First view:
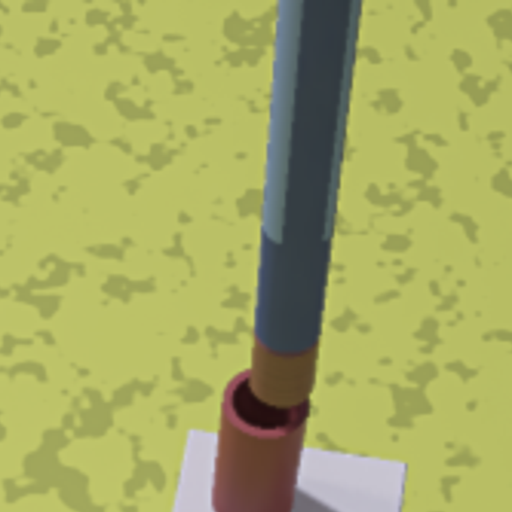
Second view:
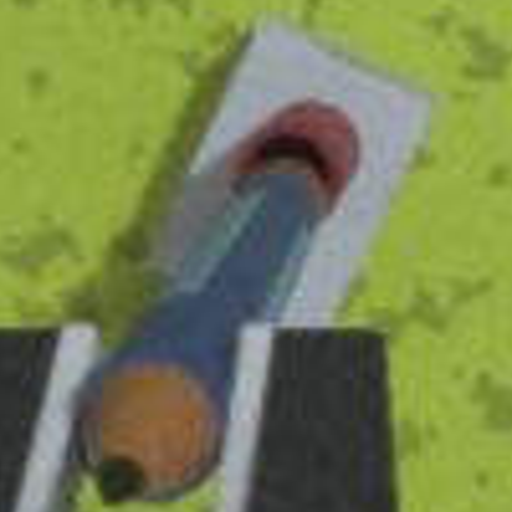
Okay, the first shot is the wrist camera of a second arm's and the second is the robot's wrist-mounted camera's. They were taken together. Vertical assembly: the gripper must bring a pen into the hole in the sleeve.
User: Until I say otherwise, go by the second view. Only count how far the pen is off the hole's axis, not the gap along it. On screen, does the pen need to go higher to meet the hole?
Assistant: Yes
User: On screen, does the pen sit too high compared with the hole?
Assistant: No
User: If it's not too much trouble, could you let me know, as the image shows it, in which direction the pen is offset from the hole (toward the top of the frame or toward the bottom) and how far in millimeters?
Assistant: Toward the bottom of the frame, 2 mm
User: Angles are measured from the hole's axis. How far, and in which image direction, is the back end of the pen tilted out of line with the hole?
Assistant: 2° to the right
